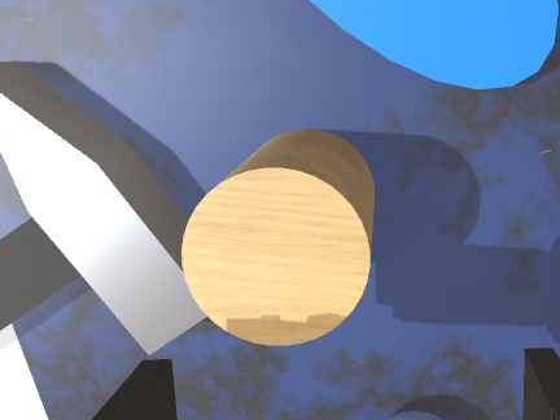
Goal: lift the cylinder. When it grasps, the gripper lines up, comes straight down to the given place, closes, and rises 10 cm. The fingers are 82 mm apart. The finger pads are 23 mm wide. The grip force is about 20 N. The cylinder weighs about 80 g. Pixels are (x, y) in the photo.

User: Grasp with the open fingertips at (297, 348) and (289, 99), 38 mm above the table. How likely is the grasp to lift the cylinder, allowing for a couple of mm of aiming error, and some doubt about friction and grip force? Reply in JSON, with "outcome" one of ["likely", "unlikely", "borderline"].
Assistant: {"outcome": "likely"}
